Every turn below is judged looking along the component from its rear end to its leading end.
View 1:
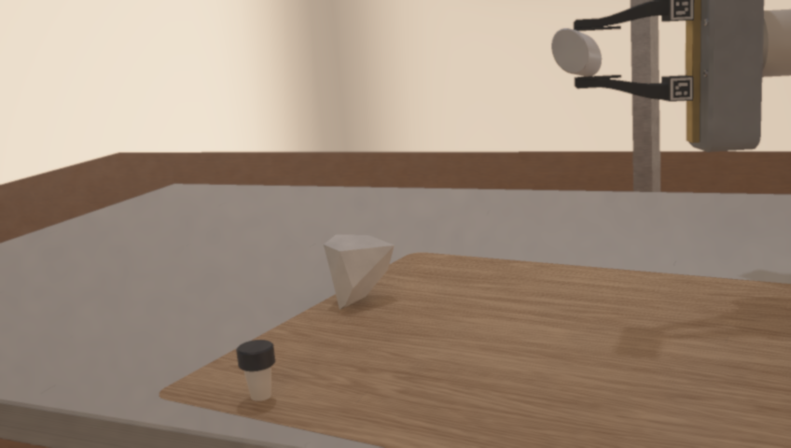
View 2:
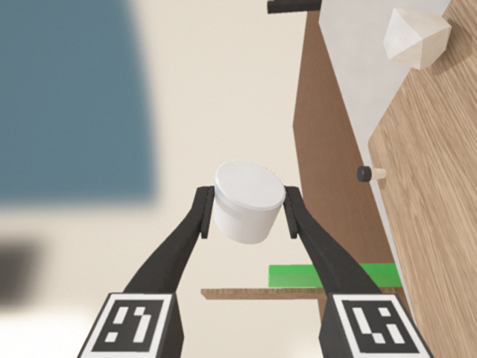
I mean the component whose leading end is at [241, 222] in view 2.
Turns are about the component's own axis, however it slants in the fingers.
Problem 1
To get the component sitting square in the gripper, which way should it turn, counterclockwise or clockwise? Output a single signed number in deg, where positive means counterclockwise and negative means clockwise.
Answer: 28
